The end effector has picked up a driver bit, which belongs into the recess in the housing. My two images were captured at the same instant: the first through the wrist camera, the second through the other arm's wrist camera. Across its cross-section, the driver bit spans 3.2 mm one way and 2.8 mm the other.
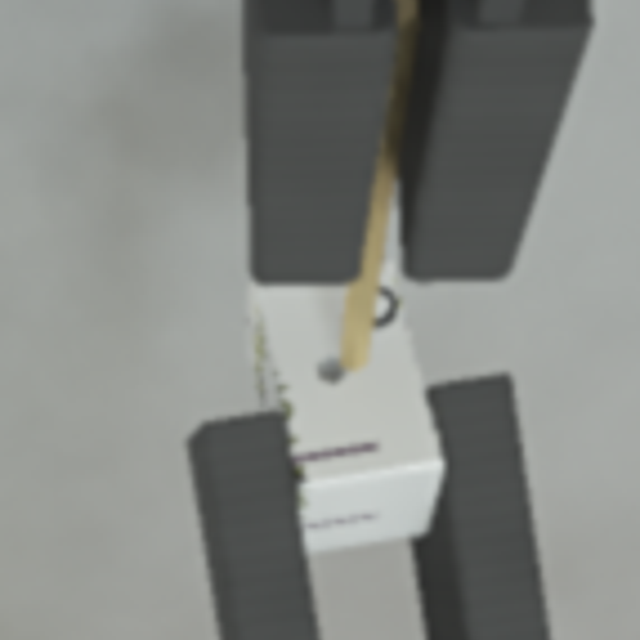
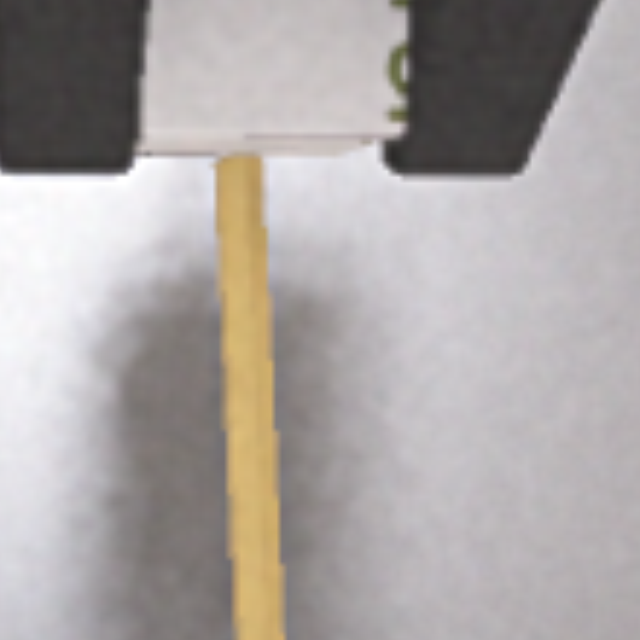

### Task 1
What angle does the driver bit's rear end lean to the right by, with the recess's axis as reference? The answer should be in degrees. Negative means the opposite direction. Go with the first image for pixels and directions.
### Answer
0
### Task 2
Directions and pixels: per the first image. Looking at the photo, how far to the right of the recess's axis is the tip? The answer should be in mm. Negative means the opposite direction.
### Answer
2.1
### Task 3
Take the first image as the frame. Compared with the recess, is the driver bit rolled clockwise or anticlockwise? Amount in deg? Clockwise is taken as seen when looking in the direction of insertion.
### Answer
Unclear from this view: probably between 41° clockwise and 3° clockwise. A closer look or another angle would help.
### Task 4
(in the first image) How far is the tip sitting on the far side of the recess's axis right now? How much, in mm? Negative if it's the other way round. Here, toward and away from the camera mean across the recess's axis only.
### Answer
1.2
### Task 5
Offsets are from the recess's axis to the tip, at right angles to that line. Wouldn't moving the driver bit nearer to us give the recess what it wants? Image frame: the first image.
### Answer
Yes
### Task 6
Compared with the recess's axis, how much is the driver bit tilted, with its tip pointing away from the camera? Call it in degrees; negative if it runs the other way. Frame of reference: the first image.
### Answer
8
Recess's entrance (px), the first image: [331, 370]
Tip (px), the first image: [353, 359]
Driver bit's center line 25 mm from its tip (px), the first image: [368, 240]
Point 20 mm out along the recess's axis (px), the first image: [345, 253]
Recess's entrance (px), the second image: [276, 146]
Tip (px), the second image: [238, 158]
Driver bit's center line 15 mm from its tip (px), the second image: [248, 399]
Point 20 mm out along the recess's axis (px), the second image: [269, 468]
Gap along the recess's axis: 0.7 mm
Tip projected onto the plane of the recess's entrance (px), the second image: [238, 147]
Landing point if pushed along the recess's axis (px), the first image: [352, 362]
